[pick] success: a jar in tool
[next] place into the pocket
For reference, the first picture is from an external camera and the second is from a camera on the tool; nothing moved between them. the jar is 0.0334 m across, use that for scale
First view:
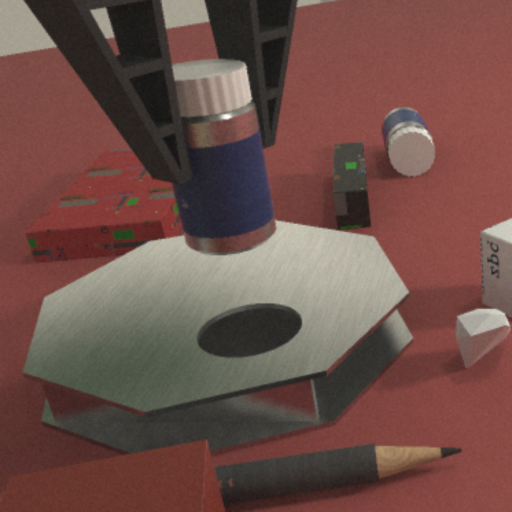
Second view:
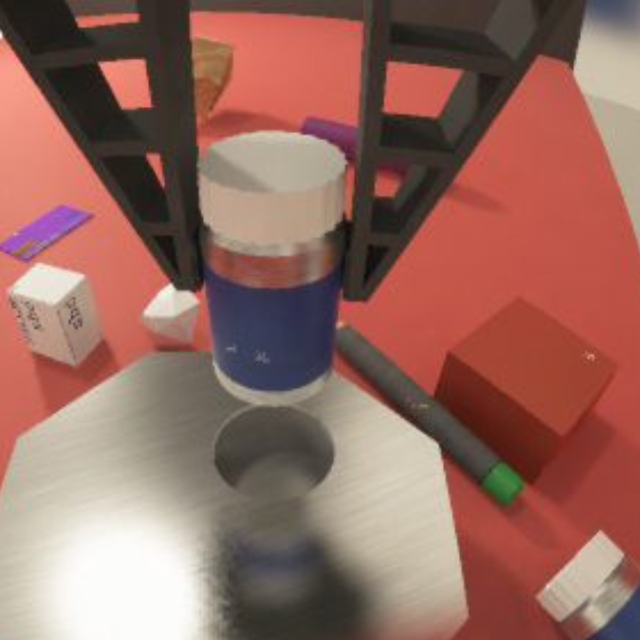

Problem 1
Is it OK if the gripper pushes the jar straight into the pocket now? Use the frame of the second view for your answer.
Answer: Yes. It's lined up and straight, so slide it straight in.
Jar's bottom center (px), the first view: (232, 238)
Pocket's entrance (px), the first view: (250, 328)
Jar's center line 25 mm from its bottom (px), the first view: (219, 175)
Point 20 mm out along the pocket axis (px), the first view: (241, 285)
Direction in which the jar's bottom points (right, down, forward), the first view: [0.05, 0.88, 0.47]
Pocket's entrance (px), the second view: (273, 448)
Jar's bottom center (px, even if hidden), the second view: (273, 365)
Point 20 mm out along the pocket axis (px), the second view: (273, 411)
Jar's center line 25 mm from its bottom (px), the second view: (273, 296)
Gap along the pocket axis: 40.2 mm
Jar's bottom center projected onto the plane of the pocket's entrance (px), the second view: (273, 447)
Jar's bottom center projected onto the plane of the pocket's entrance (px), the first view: (250, 328)
